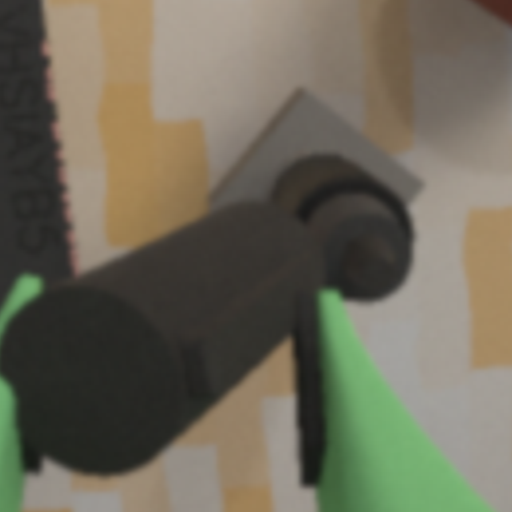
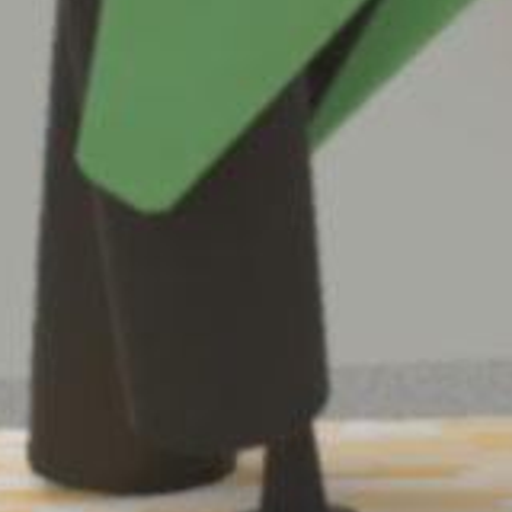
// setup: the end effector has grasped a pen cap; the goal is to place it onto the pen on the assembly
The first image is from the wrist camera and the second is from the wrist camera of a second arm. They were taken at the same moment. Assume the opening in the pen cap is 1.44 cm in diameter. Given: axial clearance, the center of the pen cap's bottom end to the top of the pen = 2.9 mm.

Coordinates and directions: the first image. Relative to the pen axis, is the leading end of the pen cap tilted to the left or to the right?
Right

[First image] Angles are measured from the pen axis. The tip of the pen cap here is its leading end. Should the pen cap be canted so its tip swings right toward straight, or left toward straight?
Left

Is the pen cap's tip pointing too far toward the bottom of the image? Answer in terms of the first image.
No

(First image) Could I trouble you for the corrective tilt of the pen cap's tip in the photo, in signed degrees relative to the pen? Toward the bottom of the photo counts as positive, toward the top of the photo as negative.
+2°

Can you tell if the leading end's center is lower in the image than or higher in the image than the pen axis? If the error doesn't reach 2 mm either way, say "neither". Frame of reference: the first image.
neither

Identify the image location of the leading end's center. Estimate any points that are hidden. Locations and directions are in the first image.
(254, 271)

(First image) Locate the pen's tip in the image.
(379, 273)

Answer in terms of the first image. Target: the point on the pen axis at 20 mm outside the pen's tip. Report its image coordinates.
(408, 309)

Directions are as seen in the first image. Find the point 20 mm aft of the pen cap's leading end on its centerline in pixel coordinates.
(191, 314)

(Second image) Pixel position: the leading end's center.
(228, 403)

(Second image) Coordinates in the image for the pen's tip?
(288, 405)

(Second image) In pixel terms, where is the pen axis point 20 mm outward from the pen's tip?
(278, 176)

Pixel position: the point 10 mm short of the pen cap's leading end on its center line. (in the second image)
(215, 294)

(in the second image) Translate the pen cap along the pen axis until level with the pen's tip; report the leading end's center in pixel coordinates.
(230, 438)

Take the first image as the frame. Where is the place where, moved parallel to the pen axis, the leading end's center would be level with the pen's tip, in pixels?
(253, 266)

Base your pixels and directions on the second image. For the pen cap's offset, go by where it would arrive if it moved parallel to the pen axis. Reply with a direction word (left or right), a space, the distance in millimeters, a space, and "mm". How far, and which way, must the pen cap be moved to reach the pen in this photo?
right 5.0 mm

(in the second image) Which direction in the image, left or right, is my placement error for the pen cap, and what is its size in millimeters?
Left, 5.0 mm
